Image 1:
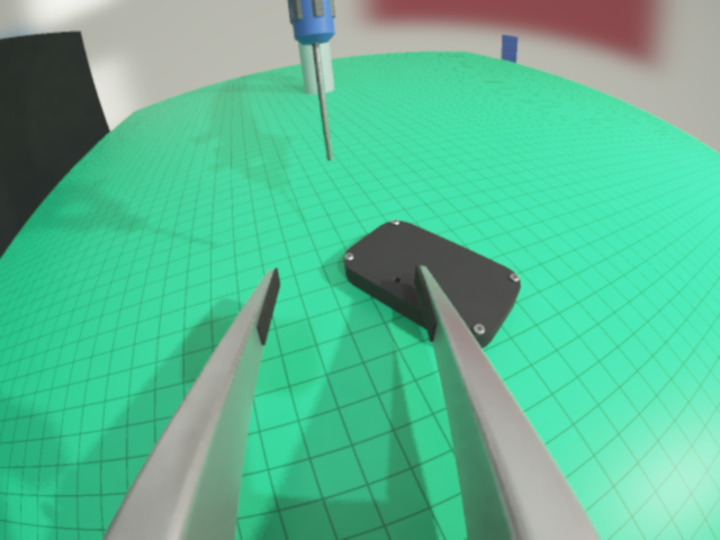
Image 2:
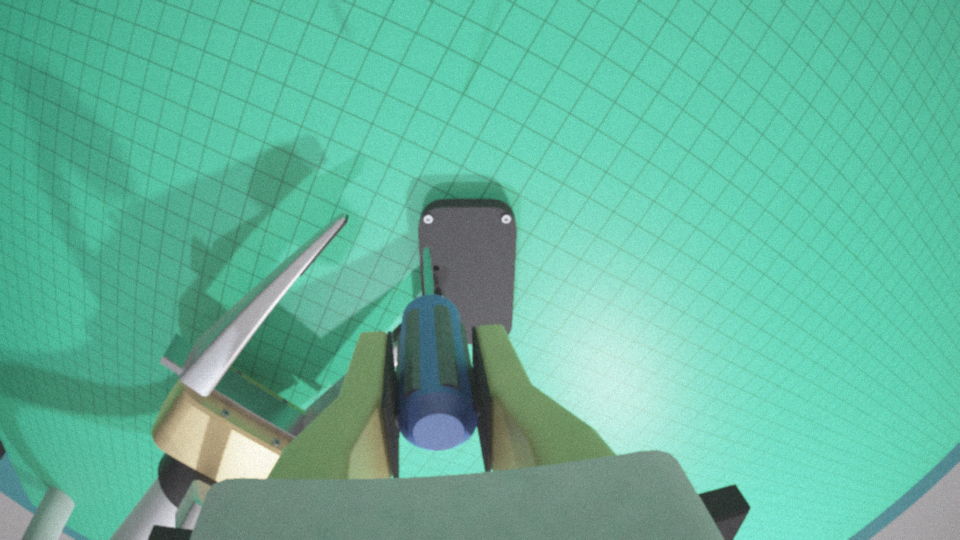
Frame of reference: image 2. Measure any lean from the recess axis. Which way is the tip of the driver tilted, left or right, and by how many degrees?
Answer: Left, 5 degrees
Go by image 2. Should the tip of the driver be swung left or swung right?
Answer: It should be swung right.
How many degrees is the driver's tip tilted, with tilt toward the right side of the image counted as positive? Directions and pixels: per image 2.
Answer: -5°
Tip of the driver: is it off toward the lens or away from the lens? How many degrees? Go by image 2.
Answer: Away from the lens, 8°
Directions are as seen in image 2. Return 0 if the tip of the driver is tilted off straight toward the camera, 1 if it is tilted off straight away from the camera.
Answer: 1
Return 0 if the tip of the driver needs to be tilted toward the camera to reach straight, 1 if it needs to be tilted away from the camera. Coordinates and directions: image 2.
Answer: 0
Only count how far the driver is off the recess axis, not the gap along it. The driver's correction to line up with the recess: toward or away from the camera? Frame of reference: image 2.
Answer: Away
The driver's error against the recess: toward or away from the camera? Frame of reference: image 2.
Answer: Toward
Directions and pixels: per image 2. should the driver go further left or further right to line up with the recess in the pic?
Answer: further right
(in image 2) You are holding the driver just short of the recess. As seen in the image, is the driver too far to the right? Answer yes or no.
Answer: No
